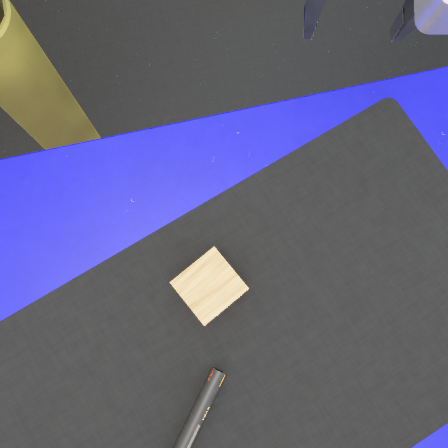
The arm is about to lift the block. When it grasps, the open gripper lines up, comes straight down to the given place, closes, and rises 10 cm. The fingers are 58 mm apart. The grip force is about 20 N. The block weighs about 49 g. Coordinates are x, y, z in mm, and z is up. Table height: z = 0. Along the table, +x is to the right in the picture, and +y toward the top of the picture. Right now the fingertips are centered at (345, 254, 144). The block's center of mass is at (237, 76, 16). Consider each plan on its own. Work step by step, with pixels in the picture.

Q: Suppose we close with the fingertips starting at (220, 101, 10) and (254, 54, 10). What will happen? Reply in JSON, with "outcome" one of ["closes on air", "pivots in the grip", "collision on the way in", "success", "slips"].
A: Open fingertips: (192, 261) and (228, 310)
Their height above the table: 10 mm
Way in: clear.
The fingers overlap it by 21 mm from their tips.
Width at the pads: 50 mm
Once gripped, the pads press on it head-on.
Weight: about 49 g
Center of mass: (209, 286), 1 mm horizontally from the middle of where it's gripped
The pads can hold that.
Answer: {"outcome": "success"}

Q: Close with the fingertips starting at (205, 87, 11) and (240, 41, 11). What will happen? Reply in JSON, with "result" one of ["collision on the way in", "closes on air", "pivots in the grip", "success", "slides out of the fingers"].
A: Open fingertips: (176, 274) and (213, 324)
Their height above the table: 11 mm
Way in: clear.
The fingers overlap it by 20 mm from their tips.
Width at the pads: 49 mm
Once gripped, the pads press on it head-on.
Weight: about 49 g
Center of mass: (209, 286), 18 mm horizontally from the middle of where it's gripped
The pads can hold that.
Answer: {"result": "success"}

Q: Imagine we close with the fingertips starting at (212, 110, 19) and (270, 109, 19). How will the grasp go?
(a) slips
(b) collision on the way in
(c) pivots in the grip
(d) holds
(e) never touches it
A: Open fingertips: (183, 249) and (244, 251)
Their height above the table: 19 mm
Way in: clear.
The fingers overlap it by 12 mm from their tips.
They meet a corner or a slope.
That's too steep for friction to hold.
Answer: a

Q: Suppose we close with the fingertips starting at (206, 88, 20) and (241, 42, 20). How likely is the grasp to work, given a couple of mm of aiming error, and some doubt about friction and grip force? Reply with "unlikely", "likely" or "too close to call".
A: Open fingertips: (176, 273) and (213, 323)
Their height above the table: 20 mm
Way in: clear.
The fingers overlap it by 11 mm from their tips.
Width at the pads: 49 mm
Once gripped, the pads press on it head-on.
Weight: about 49 g
Center of mass: (209, 286), 18 mm horizontally from the middle of where it's gripped
The pads can hold that.
Answer: likely

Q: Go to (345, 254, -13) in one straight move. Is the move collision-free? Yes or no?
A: Path of the gripper's tip: (351, 34) to (312, 121)
Height above the table: 144 mm to -13 mm
After 145 mm, a finger hits the table at (286, 120).
Answer: No

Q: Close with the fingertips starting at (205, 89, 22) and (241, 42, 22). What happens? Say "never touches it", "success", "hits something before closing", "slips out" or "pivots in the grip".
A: Open fingertips: (175, 272) and (213, 323)
Their height above the table: 22 mm
Way in: clear.
The fingers overlap it by 10 mm from their tips.
Width at the pads: 49 mm
Once gripped, the pads press on it head-on.
Weight: about 49 g
Center of mass: (209, 286), 18 mm horizontally from the middle of where it's gripped
The pads can hold that.
Answer: success
